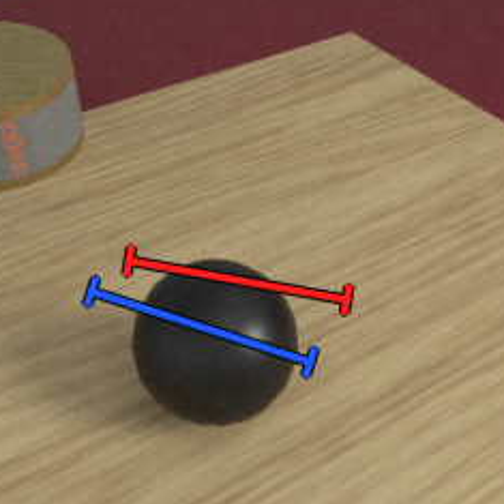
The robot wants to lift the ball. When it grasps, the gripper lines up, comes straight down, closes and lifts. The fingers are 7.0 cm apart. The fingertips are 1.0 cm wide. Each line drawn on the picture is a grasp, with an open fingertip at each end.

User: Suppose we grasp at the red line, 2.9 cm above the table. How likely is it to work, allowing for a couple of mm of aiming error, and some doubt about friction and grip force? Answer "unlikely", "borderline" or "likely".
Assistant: unlikely
